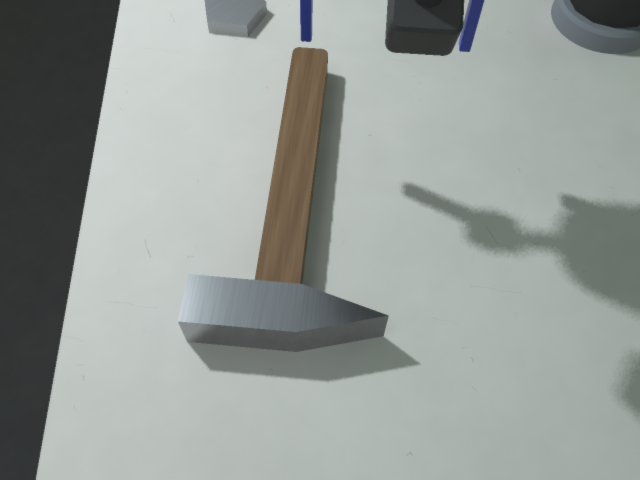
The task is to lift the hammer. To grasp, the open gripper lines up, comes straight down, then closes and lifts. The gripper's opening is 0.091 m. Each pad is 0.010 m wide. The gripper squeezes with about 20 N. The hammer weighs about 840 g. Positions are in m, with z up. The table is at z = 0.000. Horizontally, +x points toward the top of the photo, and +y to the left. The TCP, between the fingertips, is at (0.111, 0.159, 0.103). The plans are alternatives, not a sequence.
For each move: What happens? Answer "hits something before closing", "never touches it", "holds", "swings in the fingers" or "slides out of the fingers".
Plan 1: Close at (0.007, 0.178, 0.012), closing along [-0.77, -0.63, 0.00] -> hits something before closing
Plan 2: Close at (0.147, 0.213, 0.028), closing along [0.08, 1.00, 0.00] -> never touches it
